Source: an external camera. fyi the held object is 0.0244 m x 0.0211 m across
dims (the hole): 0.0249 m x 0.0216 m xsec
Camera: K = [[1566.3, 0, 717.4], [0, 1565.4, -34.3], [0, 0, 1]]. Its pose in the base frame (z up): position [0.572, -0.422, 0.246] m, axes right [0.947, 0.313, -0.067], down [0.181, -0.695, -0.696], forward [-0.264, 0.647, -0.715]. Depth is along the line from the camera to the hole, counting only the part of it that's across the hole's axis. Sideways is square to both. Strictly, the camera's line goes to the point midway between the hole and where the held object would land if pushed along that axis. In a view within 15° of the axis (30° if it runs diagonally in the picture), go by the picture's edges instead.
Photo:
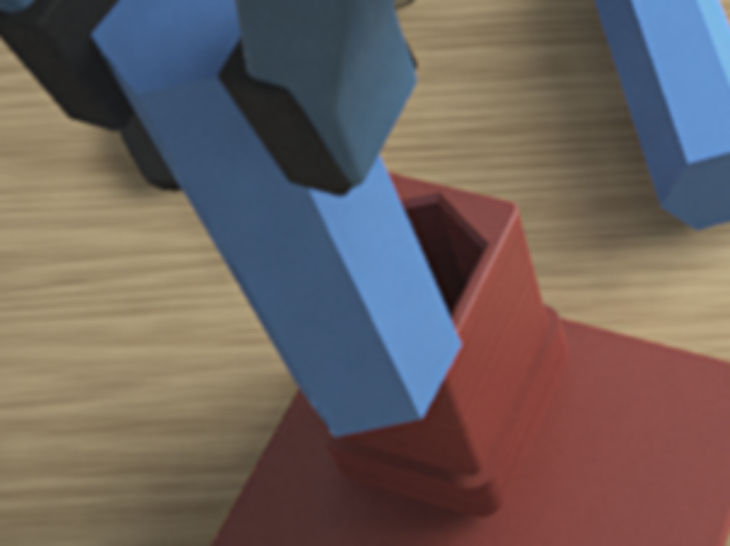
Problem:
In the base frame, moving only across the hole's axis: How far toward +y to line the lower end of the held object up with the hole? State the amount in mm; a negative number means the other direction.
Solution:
17.4
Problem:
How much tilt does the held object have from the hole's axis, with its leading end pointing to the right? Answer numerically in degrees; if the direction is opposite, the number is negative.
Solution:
2
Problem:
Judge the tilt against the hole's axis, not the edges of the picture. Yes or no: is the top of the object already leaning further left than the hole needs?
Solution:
yes
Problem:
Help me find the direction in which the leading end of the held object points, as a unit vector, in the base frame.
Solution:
[0.05, 0.00, -1.00]
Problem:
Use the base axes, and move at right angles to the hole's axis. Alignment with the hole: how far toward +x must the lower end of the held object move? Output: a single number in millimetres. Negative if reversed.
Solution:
-5.3
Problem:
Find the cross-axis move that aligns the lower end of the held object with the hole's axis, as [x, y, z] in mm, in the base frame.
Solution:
[-5.3, 17.4, 0.0]
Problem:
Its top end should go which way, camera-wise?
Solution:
Toward the camera.
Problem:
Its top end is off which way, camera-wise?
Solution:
Away from the camera.
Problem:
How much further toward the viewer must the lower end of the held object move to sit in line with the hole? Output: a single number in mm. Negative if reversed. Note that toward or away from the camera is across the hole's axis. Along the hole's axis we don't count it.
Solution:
-16.1
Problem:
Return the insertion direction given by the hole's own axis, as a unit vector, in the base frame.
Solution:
[0.00, 0.00, -1.00]
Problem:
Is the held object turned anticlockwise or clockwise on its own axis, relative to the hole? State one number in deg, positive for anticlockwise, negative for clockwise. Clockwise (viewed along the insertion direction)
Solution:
-2
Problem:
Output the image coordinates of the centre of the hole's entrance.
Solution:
[401, 262]
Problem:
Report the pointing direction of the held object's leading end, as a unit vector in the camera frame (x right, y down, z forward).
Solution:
[0.12, 0.70, 0.70]
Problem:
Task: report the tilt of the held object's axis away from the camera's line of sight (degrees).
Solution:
36°
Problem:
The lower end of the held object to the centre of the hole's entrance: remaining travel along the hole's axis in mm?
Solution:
2.1 mm
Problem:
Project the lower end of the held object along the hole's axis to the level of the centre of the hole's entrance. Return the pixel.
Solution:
[380, 369]
